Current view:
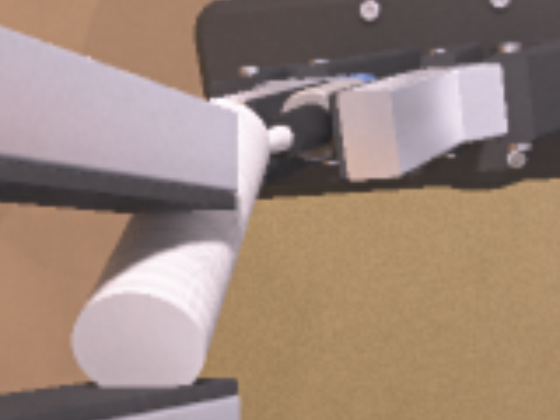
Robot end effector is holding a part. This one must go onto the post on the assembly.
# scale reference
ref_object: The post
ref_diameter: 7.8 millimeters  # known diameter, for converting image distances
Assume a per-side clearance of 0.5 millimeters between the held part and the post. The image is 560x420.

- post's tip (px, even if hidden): (256, 147)
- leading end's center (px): (224, 142)
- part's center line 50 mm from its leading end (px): (140, 345)
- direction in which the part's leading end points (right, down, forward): [-0.10, -0.49, 0.87]
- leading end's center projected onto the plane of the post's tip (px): (254, 131)
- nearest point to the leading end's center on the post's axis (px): (225, 159)
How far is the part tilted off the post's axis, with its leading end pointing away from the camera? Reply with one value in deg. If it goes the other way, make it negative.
5
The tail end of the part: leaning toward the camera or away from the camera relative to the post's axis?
toward
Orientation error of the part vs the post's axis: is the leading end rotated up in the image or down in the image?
up
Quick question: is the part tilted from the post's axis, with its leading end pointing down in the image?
no
